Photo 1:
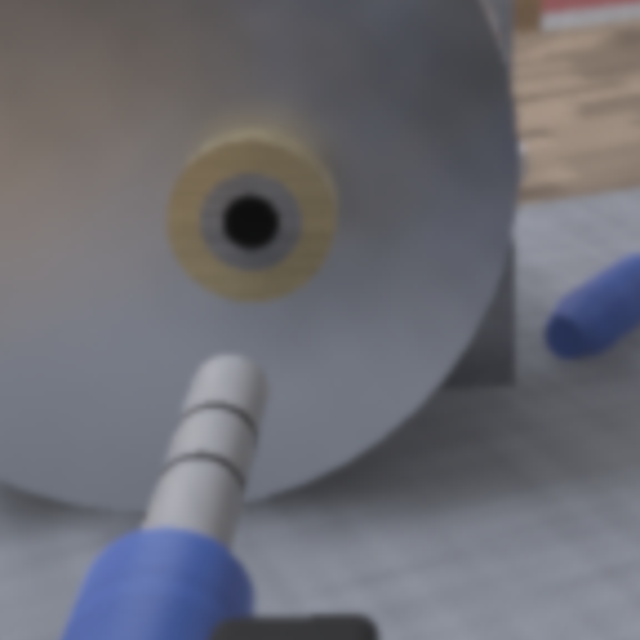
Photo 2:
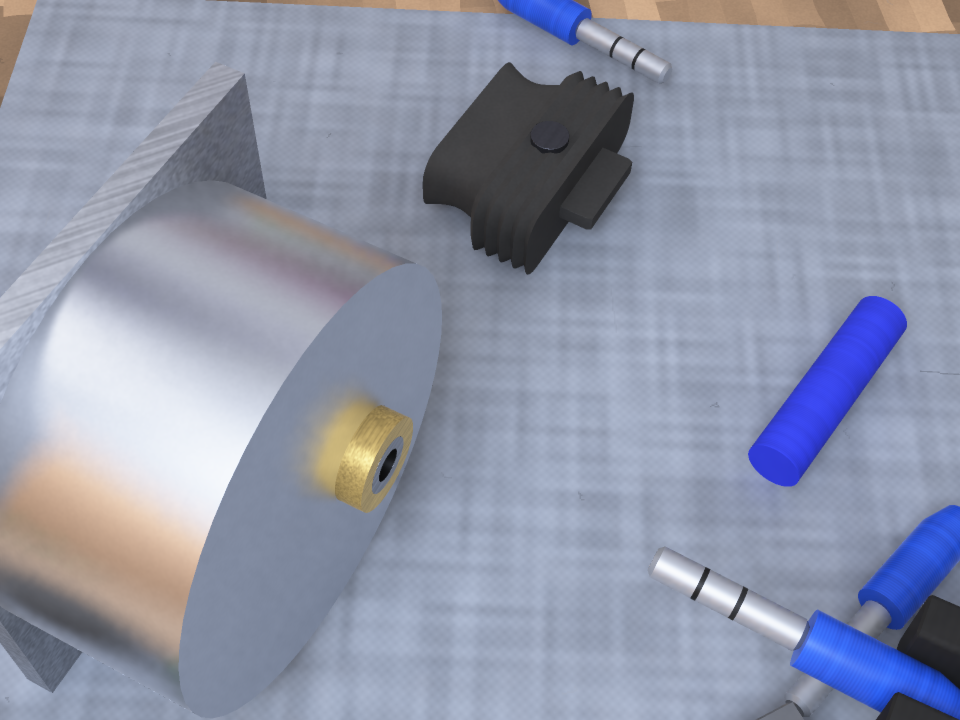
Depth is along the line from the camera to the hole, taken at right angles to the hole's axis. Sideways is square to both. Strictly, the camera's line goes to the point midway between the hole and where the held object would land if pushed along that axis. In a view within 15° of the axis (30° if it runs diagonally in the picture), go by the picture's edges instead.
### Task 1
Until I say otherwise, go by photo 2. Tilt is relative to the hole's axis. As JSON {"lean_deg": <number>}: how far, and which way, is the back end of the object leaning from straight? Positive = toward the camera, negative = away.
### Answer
{"lean_deg": -4}

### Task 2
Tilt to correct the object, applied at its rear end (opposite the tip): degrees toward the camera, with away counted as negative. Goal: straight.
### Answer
4°

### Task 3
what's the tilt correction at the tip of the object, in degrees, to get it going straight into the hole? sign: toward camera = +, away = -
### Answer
-4°

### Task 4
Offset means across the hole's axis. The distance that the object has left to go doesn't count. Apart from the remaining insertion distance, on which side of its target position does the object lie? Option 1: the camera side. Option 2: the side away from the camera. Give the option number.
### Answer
2

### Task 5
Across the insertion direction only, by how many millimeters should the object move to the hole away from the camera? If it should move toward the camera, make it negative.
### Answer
-0.9 mm

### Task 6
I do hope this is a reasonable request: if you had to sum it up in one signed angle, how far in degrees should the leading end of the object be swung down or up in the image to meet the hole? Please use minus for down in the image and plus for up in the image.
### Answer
-2°

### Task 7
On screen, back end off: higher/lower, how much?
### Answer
Lower, 2°

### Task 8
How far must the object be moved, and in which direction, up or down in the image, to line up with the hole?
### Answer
5.1 mm down
